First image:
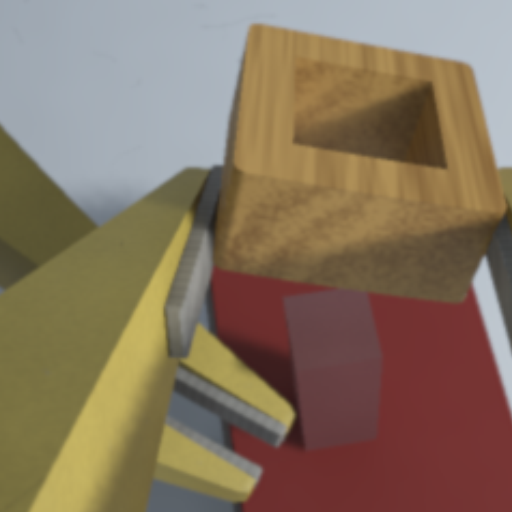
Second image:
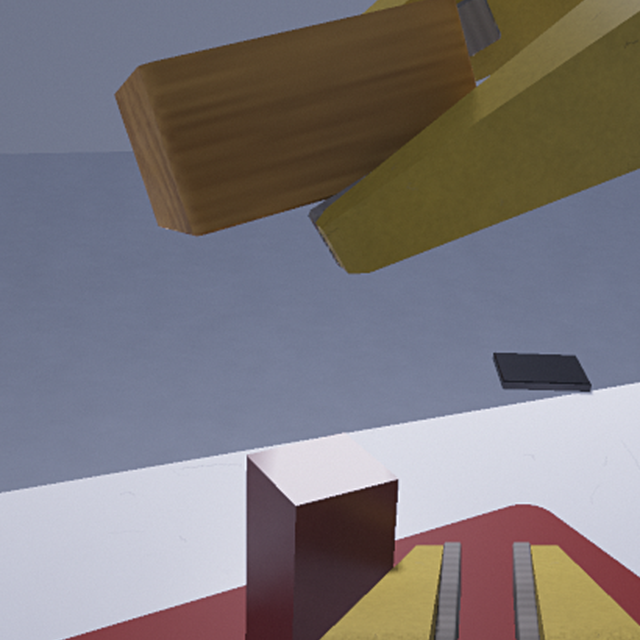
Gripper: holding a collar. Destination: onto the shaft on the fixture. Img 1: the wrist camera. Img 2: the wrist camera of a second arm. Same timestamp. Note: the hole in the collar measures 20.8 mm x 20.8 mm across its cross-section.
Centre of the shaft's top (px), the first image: [331, 327]
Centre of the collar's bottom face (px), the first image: [338, 203]
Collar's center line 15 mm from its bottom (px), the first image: [363, 126]
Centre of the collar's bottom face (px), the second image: [314, 191]
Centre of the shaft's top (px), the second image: [322, 466]
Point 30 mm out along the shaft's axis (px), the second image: [329, 257]
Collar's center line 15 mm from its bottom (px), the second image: [278, 71]
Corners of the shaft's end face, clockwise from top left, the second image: [246, 454], [344, 432], [399, 478], [295, 505]
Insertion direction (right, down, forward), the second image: [-0.09, 0.93, 0.35]
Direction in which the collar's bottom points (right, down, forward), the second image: [0.25, 0.94, 0.24]
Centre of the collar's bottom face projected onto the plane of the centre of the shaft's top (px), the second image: [306, 462]
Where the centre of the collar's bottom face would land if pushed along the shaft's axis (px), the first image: [340, 318]
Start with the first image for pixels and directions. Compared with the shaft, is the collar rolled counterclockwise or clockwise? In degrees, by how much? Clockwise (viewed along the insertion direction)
Clockwise, 11°
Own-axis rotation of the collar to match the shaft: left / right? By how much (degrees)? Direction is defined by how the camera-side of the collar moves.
Right, 11°
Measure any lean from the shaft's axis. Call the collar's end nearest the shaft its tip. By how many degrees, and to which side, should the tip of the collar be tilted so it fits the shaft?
14° to the right
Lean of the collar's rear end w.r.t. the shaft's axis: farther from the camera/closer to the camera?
Farther
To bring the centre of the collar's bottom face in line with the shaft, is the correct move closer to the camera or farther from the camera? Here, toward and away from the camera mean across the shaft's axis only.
Closer
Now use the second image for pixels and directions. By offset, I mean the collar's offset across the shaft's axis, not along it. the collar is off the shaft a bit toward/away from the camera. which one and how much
away, 1.0 mm
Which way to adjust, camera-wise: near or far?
Near.
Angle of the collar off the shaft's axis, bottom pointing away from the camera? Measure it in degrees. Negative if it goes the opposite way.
-9
